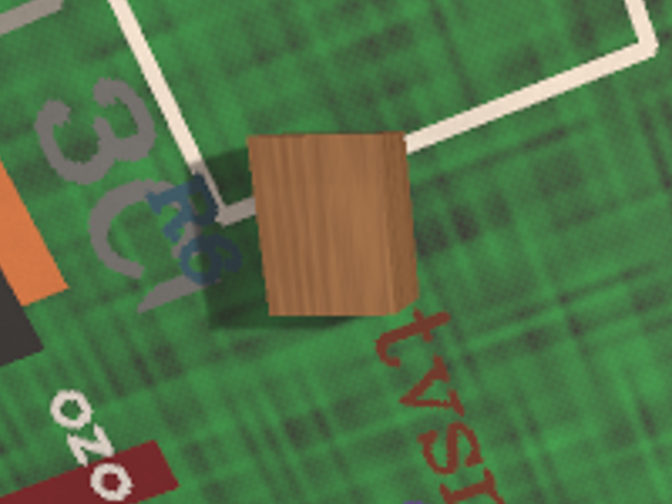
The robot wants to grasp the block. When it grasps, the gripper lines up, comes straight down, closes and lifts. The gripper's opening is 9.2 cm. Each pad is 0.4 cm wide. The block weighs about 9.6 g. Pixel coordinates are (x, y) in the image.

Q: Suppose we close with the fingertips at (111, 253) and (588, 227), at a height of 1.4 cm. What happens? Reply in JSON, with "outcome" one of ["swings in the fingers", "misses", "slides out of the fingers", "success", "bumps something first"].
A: {"outcome": "success"}
